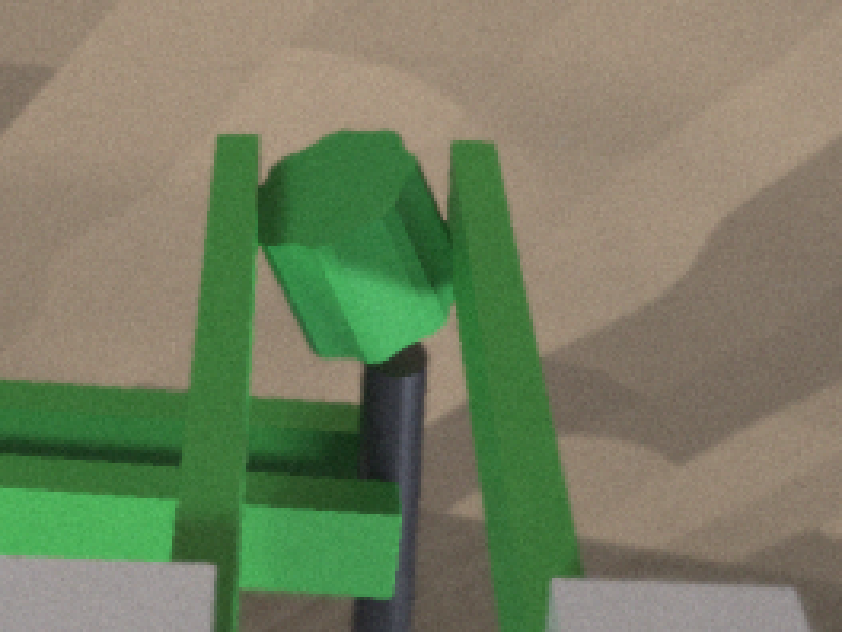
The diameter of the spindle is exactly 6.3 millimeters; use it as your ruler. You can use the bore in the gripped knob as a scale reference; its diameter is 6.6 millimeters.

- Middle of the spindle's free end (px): (395, 354)
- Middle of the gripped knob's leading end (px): (382, 299)
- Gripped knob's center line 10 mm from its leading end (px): (343, 216)
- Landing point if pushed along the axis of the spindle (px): (379, 350)
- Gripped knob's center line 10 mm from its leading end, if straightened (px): (386, 208)
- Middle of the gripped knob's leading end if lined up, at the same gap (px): (397, 303)

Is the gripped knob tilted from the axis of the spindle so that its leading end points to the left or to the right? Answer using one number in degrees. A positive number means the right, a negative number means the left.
22.7

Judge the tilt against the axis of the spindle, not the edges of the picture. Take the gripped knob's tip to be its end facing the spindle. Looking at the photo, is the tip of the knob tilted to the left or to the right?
To the right.

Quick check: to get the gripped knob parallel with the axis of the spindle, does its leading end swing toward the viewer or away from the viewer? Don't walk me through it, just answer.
Toward

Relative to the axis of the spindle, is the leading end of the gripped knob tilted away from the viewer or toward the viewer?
Away

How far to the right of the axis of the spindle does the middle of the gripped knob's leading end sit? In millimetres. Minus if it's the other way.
-1

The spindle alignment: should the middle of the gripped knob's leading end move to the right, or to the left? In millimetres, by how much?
1 mm right
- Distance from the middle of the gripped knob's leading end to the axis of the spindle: 2 mm
